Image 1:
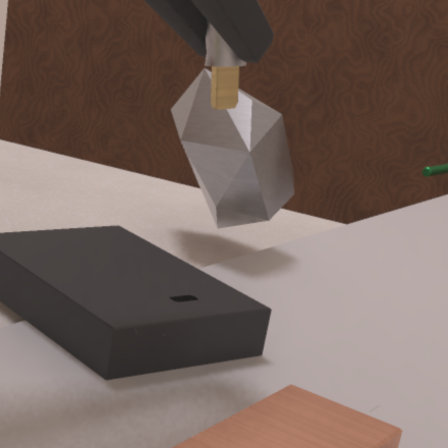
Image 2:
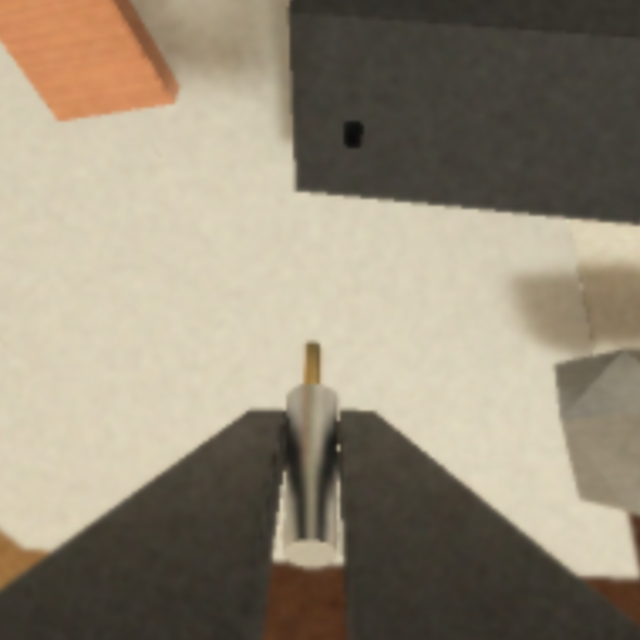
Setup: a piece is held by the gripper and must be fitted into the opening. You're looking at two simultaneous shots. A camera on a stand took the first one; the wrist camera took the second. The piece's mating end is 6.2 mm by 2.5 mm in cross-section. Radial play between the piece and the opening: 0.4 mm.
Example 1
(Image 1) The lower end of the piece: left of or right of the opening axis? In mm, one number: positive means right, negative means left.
+1.6
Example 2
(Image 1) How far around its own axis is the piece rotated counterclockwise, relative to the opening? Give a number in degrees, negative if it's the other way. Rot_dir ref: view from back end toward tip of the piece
0
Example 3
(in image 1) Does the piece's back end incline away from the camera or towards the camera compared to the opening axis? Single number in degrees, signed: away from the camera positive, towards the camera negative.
+3
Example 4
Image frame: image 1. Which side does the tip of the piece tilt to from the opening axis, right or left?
Right
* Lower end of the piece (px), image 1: (224, 108)
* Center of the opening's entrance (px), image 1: (184, 298)
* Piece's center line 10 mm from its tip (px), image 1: (225, 60)
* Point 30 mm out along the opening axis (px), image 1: (205, 171)
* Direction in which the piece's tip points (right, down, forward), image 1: [0.00, 0.94, 0.34]
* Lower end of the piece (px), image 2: (312, 350)
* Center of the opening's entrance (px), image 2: (353, 134)
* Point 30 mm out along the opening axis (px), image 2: (330, 273)
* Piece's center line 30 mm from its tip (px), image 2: (310, 531)
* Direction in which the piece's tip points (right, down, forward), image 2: [0.05, -0.78, 0.63]
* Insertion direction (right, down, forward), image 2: [0.18, -0.81, 0.56]
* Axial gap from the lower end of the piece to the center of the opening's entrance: 44.0 mm
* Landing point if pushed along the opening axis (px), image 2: (348, 139)
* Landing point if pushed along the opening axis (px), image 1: (190, 299)
